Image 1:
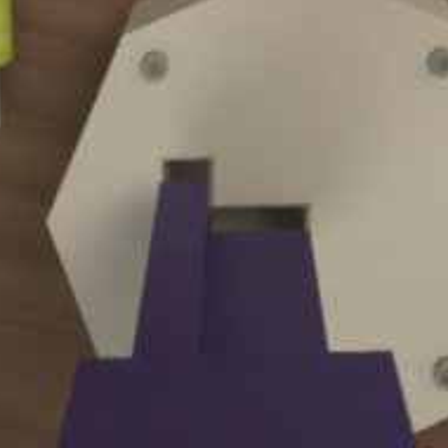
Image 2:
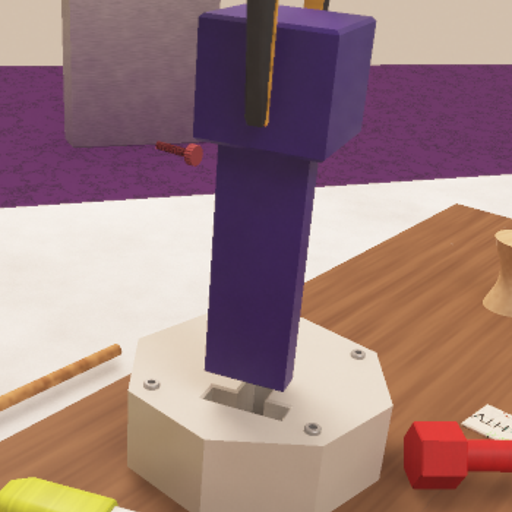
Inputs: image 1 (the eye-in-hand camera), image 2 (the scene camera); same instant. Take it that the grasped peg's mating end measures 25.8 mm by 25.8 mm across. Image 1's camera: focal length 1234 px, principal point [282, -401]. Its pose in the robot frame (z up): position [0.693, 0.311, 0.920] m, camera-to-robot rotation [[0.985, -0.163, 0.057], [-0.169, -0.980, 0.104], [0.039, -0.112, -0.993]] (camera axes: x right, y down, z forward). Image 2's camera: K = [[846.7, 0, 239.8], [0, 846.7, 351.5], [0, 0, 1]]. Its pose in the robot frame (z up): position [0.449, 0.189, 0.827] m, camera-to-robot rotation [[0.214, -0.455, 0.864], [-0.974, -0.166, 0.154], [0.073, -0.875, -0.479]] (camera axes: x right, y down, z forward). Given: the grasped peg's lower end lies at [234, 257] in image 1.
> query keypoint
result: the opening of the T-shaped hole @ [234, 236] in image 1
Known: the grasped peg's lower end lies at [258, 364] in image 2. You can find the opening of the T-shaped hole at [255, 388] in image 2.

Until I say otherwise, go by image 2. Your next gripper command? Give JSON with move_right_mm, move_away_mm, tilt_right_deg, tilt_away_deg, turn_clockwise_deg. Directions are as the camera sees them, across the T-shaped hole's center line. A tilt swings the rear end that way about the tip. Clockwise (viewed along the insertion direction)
{"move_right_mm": 0.0, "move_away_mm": 0.0, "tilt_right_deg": 0, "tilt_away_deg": 0, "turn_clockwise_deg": 0}
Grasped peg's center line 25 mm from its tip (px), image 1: [235, 326]
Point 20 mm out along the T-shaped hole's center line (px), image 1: [234, 285]
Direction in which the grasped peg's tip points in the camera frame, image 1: [-0.04, 0.11, 0.99]
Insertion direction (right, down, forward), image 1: [-0.04, 0.11, 0.99]
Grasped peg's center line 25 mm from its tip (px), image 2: [265, 291]
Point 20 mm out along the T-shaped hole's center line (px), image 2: [261, 333]
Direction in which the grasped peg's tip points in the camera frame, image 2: [-0.07, 0.88, 0.48]
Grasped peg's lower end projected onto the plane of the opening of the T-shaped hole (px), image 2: [256, 388]
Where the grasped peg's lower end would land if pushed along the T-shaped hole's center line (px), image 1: [234, 236]
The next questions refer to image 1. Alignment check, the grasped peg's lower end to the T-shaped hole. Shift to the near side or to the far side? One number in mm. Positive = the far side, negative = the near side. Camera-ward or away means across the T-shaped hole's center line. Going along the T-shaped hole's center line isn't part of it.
0.0
